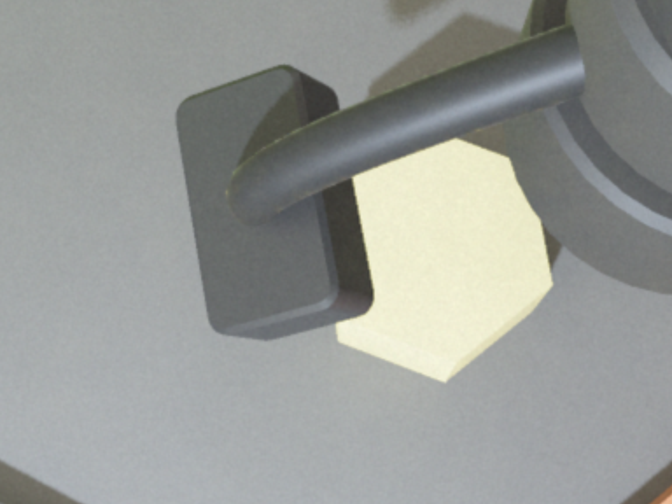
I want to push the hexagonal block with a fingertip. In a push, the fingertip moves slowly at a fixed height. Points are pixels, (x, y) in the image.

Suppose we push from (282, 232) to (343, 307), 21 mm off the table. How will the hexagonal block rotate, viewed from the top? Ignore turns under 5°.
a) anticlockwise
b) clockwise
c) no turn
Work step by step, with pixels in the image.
In the image, it goes mostly down.
The center of mass is at (430, 257).
The push's line passes left of the center of mass.
Pushing down, left of the center of mass, turns it counterclockwise.
Answer: a
